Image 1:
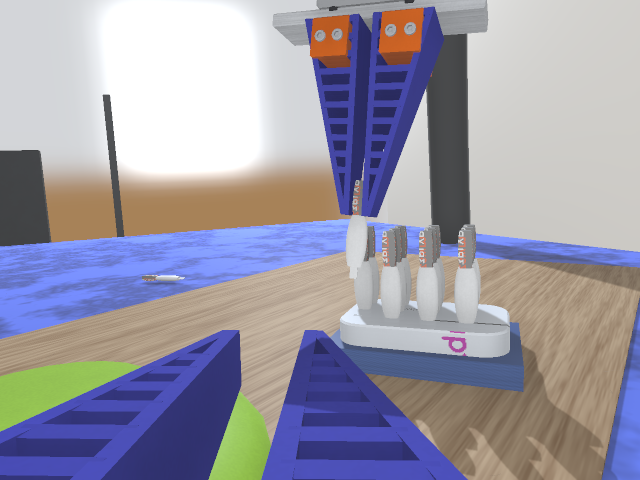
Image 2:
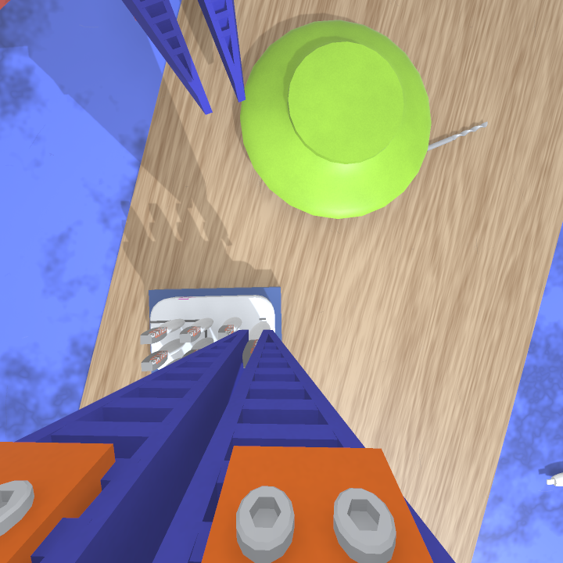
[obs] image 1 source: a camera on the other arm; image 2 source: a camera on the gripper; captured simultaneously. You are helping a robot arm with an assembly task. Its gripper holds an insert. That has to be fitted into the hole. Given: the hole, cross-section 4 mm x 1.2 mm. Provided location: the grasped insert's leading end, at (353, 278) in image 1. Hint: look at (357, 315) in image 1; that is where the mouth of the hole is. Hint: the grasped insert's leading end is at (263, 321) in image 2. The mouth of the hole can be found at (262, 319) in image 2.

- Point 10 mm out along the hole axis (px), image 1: (356, 294)
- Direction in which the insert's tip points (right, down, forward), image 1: [-0.09, 1.00, 0.05]
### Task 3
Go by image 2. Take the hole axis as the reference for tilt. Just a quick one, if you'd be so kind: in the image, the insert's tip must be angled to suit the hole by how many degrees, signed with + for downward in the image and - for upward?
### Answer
+7°
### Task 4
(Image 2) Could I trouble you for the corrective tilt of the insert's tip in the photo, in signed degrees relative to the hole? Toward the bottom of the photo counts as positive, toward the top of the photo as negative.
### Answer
+7°
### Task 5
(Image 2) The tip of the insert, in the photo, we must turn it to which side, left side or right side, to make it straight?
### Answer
left
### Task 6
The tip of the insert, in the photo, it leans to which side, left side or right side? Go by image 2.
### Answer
right
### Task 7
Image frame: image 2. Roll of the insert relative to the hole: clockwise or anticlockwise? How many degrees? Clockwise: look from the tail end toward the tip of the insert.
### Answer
Hard to tell from this view: probably between 8° clockwise and 33° anticlockwise. A closer look or another angle would help.
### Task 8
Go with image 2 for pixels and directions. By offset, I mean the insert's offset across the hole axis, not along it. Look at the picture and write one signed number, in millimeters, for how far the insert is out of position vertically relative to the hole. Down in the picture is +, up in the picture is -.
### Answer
-1.9 mm
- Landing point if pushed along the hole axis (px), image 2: (263, 315)
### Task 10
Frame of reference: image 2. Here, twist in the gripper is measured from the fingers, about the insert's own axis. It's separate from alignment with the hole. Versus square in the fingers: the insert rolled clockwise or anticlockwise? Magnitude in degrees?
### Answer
Hard to tell from this view: somewhere between 19° clockwise and 22° anticlockwise. A closer look or another angle would help.
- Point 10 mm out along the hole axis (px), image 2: (262, 322)
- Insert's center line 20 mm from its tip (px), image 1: (356, 235)
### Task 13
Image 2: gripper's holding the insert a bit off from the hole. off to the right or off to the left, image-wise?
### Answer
to the right
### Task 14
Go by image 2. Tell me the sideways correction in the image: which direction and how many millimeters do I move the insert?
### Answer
Left, 0.9 mm
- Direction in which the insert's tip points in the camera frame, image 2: [0.03, -0.14, 0.99]
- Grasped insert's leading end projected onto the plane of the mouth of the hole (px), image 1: (354, 316)
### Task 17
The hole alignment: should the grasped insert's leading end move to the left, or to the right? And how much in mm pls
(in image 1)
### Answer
1.5 mm right
